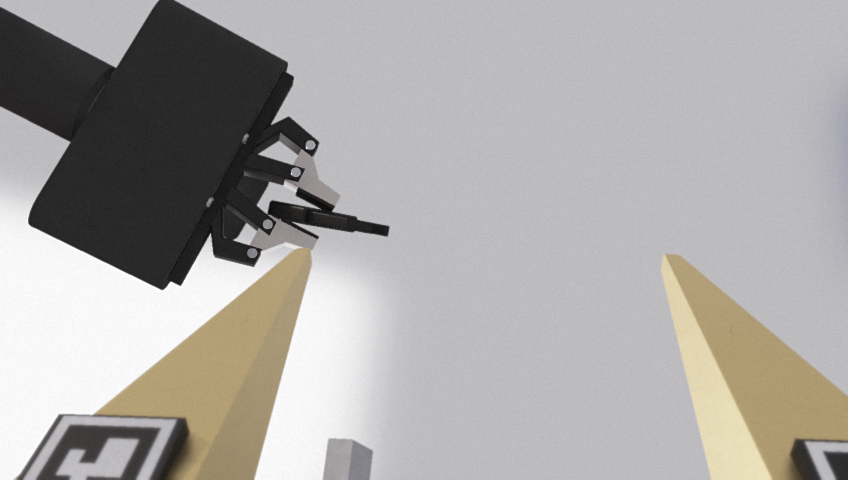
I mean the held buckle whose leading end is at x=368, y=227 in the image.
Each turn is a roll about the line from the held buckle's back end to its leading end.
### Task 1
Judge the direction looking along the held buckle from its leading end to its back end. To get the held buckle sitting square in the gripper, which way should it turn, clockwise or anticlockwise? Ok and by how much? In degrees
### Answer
Clockwise, 19°
